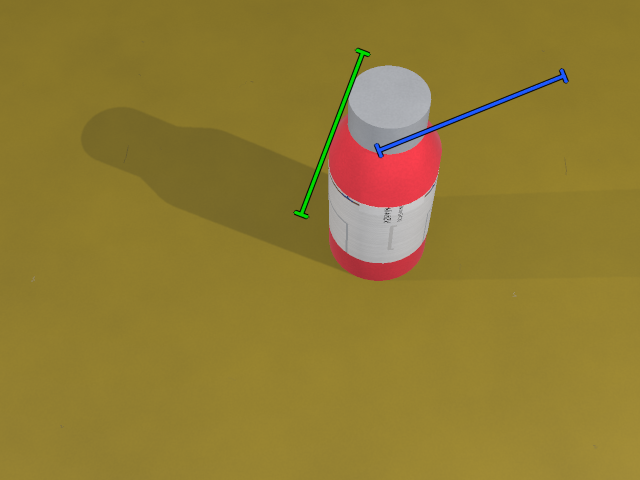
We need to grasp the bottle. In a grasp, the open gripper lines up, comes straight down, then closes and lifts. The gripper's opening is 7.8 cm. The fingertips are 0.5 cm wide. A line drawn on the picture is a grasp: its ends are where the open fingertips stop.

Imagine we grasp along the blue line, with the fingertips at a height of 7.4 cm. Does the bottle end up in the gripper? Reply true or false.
false
